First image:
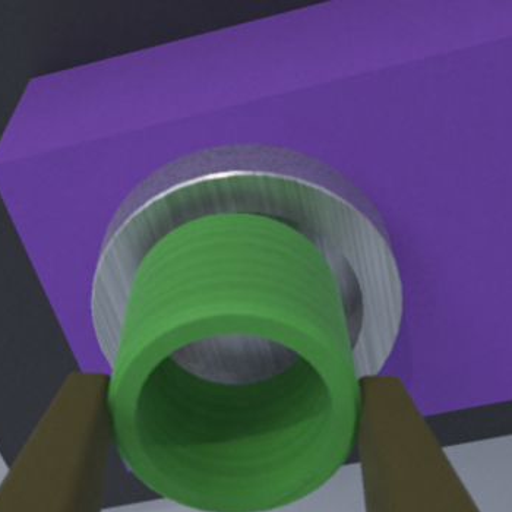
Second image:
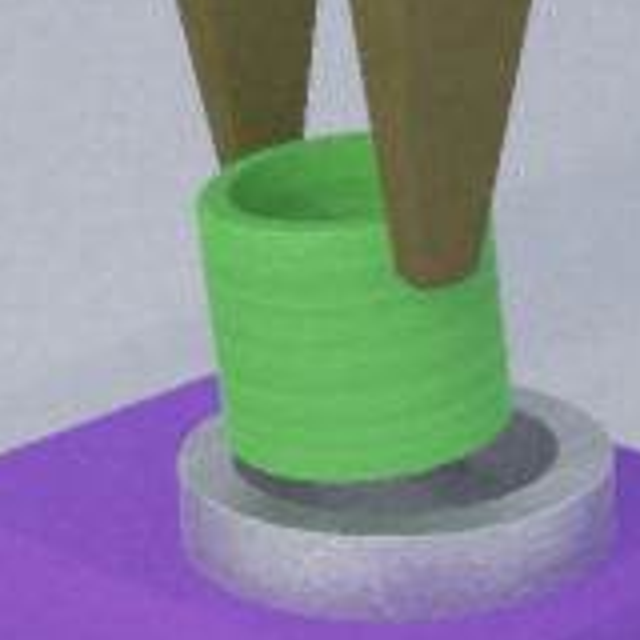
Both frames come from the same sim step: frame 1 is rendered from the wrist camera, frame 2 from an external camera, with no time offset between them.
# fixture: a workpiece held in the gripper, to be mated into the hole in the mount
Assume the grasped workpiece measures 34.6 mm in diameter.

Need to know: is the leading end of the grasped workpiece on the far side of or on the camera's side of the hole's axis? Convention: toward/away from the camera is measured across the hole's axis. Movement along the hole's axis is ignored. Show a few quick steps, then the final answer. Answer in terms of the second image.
The second image: leading end at [369, 417], hole at [395, 449]
The first image: leading end at [234, 314], hole at [247, 318]
Let g be the gap along the axis, d the offset away from the second image's camera, and s the offset to the right in the second image
s ≈ -2.9 mm
In the second image it looks 3.9 mm out along the axis: 0.93 g + 0.38 d = 3.9
In the first image it looks -2.0 mm across the axis (right is positive): 0.85 d - 0.53 s = -2.0
Solving: g = 5.9 mm, d = -4.2 mm
So: Camera's side
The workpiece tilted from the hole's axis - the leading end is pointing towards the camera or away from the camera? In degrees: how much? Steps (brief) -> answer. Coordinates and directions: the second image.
If it were straight, the workpiece would be seen about 68° from end-on
It's seen about 66° from end-on
Its back end leans 68 - 66 = 2° towards the camera, so its leading end points away from the camera
So: Away, 2°
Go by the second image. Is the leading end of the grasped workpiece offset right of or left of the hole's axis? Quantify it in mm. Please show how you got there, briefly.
Leading end at [369, 417], hole at [395, 449]
Gap along the axis ≈ 5.9 mm
Pushed straight in, it lands at [371, 463]
Its miss has a component of 24.2 px left
Scale that way ≈ 8.25 px/mm
Offset = 24.2 / 8.25 = 2.9 mm
So: Left, 2.9 mm
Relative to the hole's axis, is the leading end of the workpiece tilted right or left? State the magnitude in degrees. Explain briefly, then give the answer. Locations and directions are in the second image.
Leading end at [369, 417]
30 mm back along its center line: [340, 185]
If it were straight, that would be at [362, 179]
The difference has a component of 21.9 px left
At about 8.53 px/mm, that's 21.9 / 8.53 = 2.6 mm
Its back end leans asin(2.6 / 30) = 5° that way, so its leading end points right
So: Right, 5°
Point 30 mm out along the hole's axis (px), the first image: [248, 432]
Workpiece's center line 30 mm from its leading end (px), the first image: [234, 418]
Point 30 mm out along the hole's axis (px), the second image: [388, 215]
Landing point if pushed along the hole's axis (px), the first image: [235, 294]
